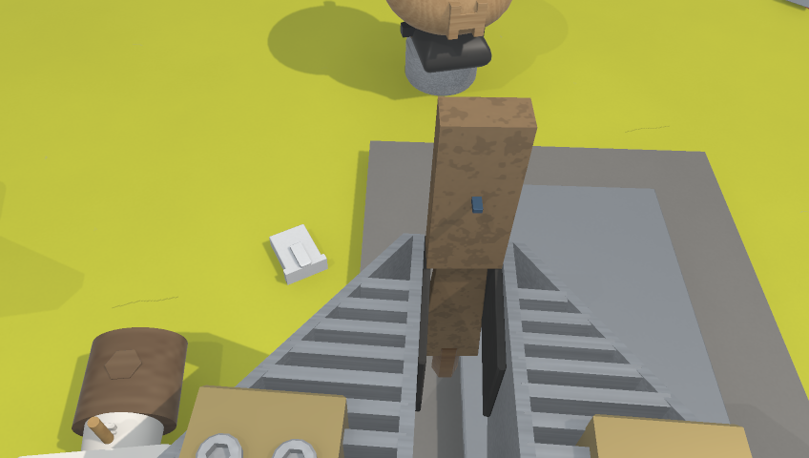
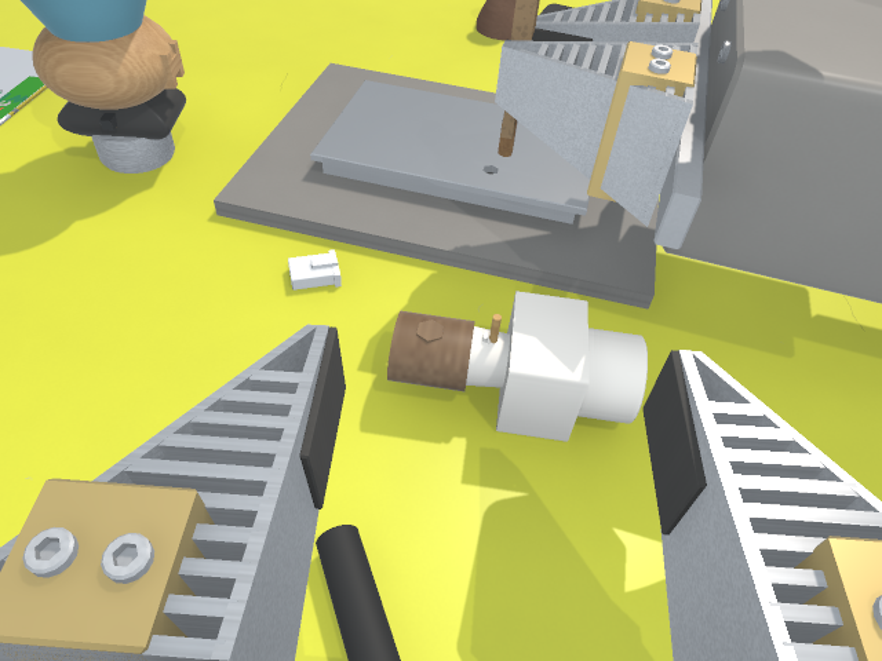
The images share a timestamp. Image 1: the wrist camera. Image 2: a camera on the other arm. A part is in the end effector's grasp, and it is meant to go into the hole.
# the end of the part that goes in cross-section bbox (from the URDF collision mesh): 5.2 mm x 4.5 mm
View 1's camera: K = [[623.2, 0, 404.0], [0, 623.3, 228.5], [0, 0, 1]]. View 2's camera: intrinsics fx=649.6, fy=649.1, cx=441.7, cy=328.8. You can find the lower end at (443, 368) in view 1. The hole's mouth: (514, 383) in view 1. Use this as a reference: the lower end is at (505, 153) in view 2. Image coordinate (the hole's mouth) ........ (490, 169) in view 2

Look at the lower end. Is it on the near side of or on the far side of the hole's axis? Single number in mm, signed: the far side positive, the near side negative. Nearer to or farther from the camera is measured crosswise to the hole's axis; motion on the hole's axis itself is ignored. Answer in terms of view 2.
-18

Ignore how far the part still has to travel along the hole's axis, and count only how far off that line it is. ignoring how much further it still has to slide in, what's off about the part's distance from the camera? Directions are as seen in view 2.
it's too close

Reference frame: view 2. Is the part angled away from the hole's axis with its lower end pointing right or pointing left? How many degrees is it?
0°

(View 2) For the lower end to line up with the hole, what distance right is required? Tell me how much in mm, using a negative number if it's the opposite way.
-4

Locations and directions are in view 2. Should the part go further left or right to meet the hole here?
left

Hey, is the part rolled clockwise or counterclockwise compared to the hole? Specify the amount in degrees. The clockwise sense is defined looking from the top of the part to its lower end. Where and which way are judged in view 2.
2° counterclockwise
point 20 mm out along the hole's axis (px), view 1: (530, 340)
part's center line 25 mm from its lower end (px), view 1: (455, 300)
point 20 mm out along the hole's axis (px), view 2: (497, 119)
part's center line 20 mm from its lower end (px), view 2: (514, 94)
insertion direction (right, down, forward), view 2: [-0.06, 0.68, 0.73]
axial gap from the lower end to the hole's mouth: 19 mm
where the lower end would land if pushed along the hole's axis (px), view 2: (497, 201)
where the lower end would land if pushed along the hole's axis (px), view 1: (437, 406)

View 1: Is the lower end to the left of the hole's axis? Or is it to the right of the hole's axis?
left

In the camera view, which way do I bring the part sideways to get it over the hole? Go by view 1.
To the right
